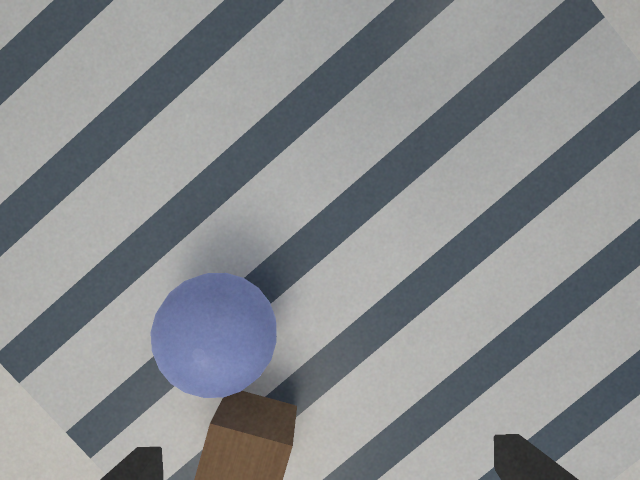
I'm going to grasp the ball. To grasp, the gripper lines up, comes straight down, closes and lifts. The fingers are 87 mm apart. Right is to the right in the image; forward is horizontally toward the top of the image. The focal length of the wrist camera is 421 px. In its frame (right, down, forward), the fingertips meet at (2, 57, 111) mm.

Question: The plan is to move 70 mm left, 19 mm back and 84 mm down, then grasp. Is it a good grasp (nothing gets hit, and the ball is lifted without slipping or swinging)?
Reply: No
